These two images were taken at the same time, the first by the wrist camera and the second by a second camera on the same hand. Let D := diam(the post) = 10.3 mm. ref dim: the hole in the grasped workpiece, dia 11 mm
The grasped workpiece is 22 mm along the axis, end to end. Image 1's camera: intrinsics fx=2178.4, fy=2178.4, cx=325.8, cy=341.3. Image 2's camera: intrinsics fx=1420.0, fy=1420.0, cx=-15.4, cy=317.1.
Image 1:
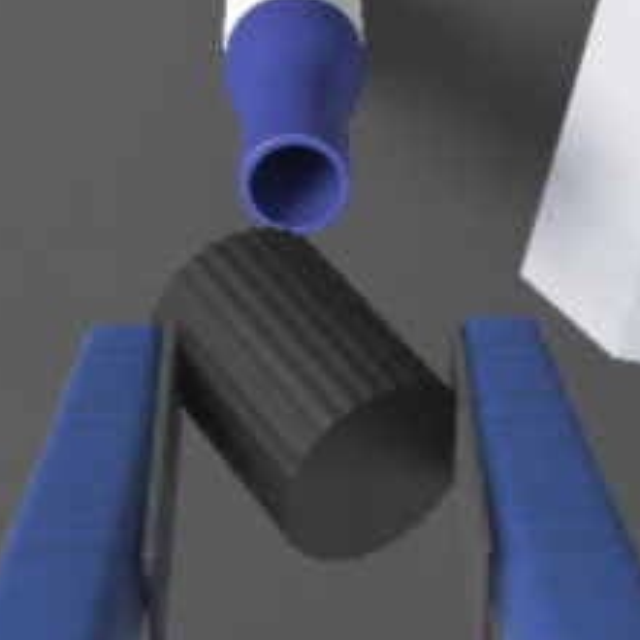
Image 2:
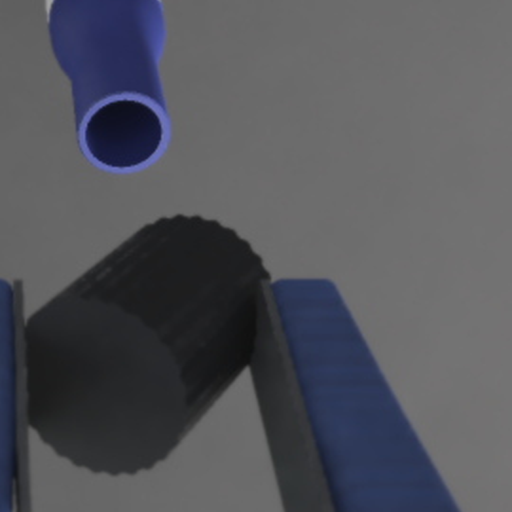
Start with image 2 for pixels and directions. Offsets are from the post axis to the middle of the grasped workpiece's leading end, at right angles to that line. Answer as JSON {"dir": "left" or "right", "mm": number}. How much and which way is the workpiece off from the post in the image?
{"dir": "right", "mm": 4.1}
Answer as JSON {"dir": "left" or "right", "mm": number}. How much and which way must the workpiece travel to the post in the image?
{"dir": "left", "mm": 4.1}
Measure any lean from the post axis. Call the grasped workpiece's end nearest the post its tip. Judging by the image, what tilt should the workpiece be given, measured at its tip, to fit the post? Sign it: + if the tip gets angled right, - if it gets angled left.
-26.4°
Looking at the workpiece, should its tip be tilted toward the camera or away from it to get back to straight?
toward
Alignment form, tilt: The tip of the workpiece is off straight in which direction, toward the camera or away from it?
The tip is off straight by 17.6° away from the camera.
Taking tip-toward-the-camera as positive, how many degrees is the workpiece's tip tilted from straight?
-17.6 degrees
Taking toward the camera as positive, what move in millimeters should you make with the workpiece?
3.3 mm
